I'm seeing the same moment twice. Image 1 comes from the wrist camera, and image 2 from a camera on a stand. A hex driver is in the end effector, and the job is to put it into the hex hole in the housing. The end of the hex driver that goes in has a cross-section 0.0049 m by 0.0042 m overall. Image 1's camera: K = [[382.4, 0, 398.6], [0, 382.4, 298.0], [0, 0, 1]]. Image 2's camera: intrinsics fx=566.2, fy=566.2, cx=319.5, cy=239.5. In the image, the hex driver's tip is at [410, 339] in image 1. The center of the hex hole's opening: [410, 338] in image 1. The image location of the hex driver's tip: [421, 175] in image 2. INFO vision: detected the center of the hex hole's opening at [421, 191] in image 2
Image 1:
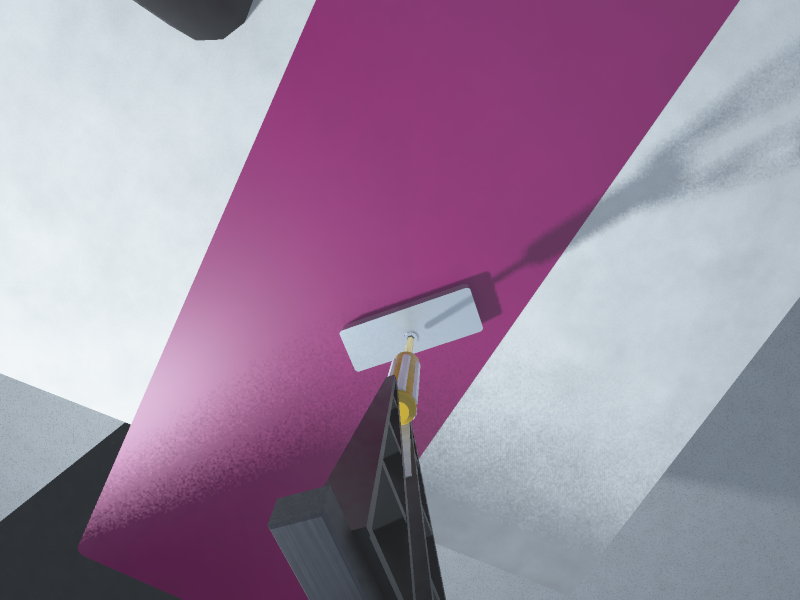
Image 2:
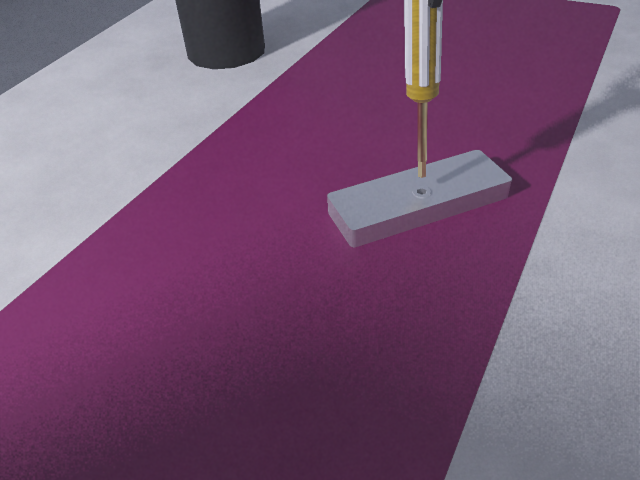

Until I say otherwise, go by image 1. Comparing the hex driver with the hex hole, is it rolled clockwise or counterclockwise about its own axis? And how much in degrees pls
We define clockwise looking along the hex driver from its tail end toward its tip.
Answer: Hard to tell from this view: somewhere between 8° clockwise and 29° counterclockwise. A closer look or another angle would help.
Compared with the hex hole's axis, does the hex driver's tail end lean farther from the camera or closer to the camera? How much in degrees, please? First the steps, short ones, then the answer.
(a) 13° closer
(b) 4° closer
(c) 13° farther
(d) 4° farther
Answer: Tip at [410, 339]
50 mm back along its center line: [406, 366]
If it were straight, that would be at [410, 372]
The difference has a component of 5.9 px closer to the camera
At about 1.61 px/mm, that's 5.9 / 1.61 = 3.7 mm
Its tail end leans asin(3.7 / 50) = 4° that way, so its tip points farther from the camera
So: b
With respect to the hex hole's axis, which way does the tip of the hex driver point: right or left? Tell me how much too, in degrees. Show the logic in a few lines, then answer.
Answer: Tip at [410, 339]
50 mm back along its center line: [406, 366]
If it were straight, that would be at [410, 372]
The difference has a component of 4.3 px left
At about 1.76 px/mm, that's 4.3 / 1.76 = 2.4 mm
Its tail end leans asin(2.4 / 50) = 3° that way, so its tip points right
So: Right, 3°
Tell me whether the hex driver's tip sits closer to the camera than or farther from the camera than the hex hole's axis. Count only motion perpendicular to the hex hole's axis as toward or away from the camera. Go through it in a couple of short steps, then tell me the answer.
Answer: Image 1: tip at [410, 339], hex hole at [410, 338]
Image 2: tip at [421, 175], hex hole at [421, 191]
Let g be the gap along the axis, d the offset away from image 1's camera, and s the offset to the right in image 1
s ≈ -0.1 mm
In image 1 it looks 0.9 mm out along the axis: 0.36 g + 0.93 d = 0.9
In image 2 it looks 8.3 mm out along the axis: 0.79 g - 0.6 d + 0.13 s = 8.3
Solving: g = 8.7 mm, d = -2.4 mm
So: Closer
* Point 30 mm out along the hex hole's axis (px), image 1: [410, 355]
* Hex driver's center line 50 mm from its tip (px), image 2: [422, 87]
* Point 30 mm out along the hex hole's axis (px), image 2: [425, 144]
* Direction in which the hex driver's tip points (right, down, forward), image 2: [0.10, 0.78, 0.62]
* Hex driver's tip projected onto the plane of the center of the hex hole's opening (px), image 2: [420, 188]
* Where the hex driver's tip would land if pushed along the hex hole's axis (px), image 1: [410, 335]
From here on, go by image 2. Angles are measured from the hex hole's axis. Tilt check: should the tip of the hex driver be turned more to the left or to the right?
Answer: left
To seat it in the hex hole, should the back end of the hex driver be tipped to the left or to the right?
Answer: right
